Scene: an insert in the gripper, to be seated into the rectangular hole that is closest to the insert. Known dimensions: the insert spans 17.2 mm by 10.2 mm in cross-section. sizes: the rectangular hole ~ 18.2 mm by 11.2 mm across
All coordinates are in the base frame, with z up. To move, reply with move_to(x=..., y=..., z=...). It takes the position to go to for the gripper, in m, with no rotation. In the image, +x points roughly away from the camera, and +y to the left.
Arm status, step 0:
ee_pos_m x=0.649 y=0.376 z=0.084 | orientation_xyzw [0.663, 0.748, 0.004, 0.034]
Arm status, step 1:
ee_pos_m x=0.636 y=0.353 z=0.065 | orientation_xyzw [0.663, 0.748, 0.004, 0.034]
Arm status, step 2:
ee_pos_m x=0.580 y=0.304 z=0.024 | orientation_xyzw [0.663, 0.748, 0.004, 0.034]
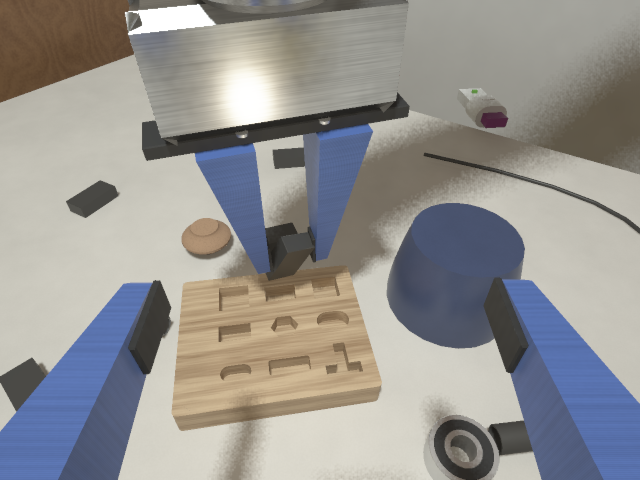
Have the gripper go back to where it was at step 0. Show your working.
Now at x=0.580 y=0.304 z=0.024
Move by x=0.069 y=0.072 z=0.060
x: 0.580 + 0.069 = 0.649
y: 0.304 + 0.072 = 0.376
z: 0.024 + 0.060 = 0.084
Answer: move_to(x=0.649, y=0.376, z=0.084)

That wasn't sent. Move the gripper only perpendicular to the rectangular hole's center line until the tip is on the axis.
move_to(x=0.576, y=0.304, z=0.024)

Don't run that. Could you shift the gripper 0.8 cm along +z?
move_to(x=0.580, y=0.304, z=0.032)

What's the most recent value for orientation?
[0.663, 0.748, 0.004, 0.034]
